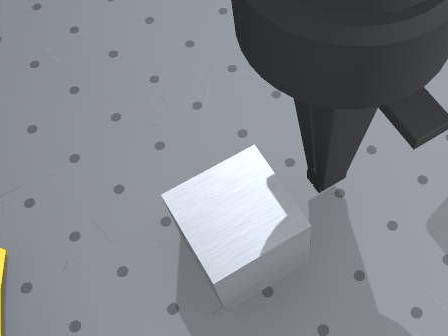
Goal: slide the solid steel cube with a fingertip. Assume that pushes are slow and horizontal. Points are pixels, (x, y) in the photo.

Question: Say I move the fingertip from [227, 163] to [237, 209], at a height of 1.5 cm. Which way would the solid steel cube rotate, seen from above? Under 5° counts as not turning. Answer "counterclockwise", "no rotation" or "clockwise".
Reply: no rotation
